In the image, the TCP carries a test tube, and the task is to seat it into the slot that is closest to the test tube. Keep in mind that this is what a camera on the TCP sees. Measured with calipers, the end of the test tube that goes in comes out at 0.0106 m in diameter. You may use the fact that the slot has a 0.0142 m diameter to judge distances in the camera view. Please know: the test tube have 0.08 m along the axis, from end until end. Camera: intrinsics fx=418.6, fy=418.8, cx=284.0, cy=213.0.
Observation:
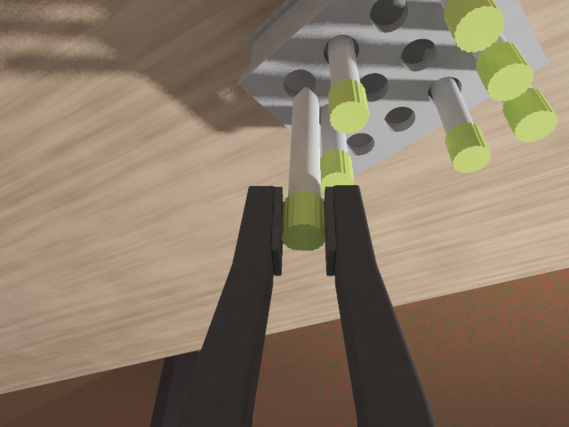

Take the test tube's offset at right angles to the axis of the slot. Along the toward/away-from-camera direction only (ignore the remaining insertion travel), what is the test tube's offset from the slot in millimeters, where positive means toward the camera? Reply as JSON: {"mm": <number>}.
{"mm": 1}

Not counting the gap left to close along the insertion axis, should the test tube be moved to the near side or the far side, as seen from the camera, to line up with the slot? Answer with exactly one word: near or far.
far

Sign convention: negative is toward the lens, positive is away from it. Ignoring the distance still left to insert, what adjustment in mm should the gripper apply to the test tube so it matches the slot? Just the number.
1

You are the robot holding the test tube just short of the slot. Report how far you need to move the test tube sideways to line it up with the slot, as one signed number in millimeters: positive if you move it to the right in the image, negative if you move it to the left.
-3 mm

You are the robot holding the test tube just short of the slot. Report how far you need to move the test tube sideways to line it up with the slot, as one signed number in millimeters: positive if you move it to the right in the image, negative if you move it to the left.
-3 mm
